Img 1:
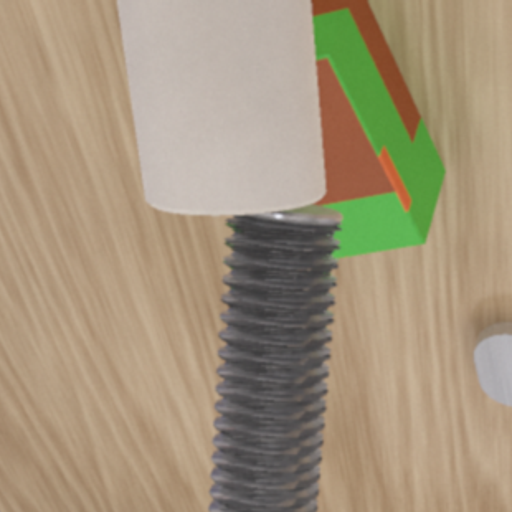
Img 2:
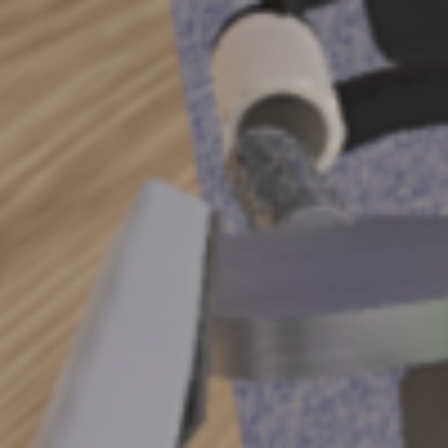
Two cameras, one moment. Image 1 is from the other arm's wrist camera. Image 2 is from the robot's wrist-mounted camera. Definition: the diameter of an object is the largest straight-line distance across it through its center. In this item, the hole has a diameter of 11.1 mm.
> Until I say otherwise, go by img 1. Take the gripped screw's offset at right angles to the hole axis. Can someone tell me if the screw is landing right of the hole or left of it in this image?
It's landing right of it.
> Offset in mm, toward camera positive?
-1 mm
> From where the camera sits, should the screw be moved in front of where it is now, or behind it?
in front
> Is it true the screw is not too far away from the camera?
No
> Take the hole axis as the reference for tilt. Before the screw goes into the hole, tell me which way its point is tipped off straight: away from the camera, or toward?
Away
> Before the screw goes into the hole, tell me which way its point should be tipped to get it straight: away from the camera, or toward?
Toward
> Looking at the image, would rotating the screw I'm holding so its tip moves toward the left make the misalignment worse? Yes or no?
No
